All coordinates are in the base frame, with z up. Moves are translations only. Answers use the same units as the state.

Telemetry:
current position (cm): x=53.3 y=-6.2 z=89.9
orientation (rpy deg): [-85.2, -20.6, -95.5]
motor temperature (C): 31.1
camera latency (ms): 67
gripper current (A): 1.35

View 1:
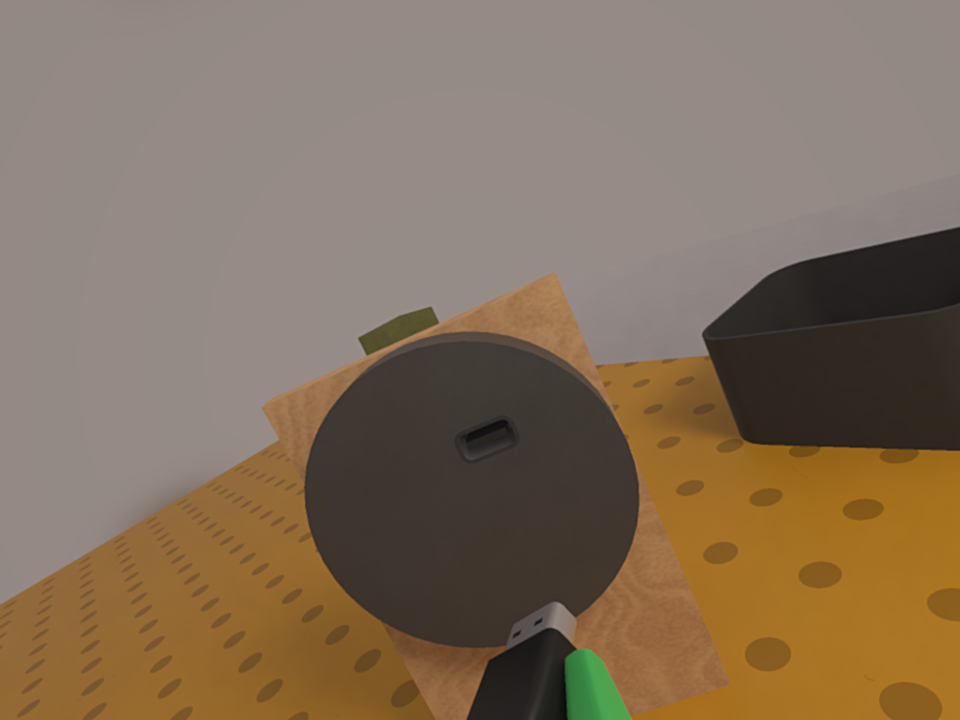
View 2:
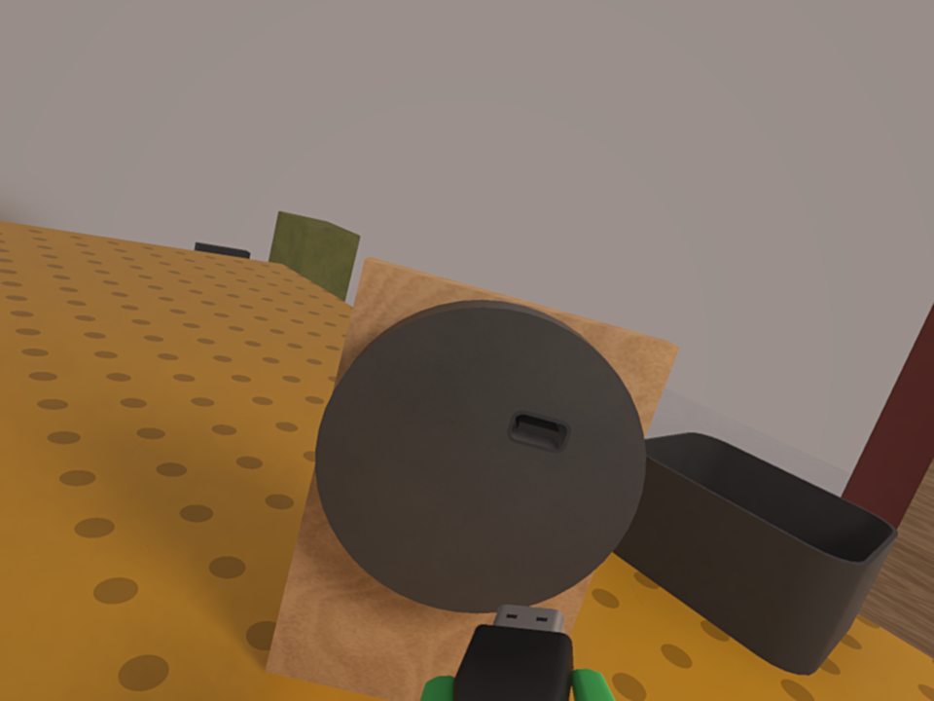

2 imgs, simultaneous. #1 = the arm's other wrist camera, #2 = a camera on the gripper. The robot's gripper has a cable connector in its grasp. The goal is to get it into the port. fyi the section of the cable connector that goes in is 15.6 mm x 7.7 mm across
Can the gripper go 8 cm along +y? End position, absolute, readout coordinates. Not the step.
x=53.3 y=1.8 z=89.9
